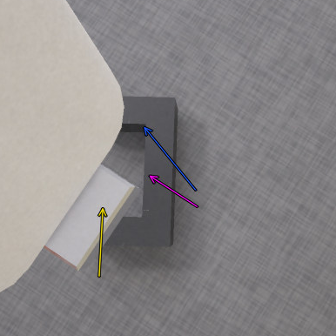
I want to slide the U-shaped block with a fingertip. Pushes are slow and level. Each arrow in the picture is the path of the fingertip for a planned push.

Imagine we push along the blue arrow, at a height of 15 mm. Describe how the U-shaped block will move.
It slides, and turns counterclockwise by about 20° (seen from above).
